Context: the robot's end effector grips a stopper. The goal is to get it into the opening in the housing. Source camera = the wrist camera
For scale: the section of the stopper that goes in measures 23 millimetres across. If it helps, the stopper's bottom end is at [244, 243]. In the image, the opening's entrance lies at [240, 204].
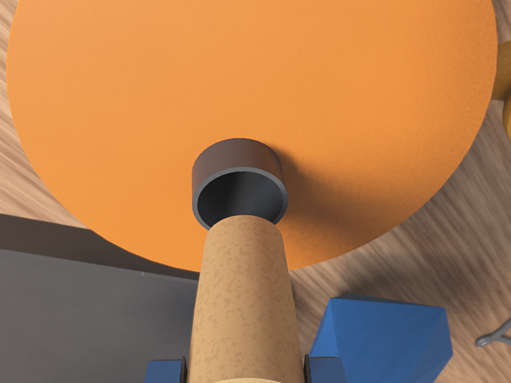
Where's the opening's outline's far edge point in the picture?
[243, 234]
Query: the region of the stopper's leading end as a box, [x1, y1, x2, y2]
[205, 215, 282, 268]
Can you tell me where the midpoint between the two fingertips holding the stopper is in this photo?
[245, 369]
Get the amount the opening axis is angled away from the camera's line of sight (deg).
43°
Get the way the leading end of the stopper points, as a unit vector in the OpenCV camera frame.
[-0.02, -0.66, 0.75]
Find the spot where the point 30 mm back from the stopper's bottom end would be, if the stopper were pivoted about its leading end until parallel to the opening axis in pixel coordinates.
[254, 344]
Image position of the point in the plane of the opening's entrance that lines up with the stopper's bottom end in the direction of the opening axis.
[240, 207]
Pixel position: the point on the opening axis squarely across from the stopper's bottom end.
[244, 240]
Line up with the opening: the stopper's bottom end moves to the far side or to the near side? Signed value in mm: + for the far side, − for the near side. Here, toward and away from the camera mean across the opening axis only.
-1
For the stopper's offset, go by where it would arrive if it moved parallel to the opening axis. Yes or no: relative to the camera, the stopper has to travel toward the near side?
Yes
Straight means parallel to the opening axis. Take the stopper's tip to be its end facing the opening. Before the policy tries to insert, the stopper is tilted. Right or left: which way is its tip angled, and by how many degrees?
Right, 4 degrees
